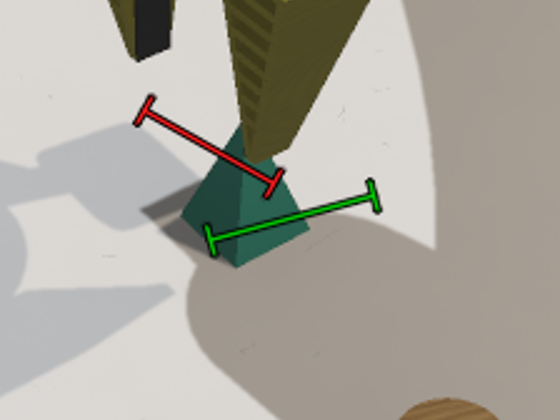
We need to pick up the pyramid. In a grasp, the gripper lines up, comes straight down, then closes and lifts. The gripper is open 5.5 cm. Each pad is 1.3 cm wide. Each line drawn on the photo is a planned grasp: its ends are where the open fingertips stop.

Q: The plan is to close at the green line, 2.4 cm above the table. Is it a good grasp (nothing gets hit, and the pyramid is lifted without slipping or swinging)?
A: No
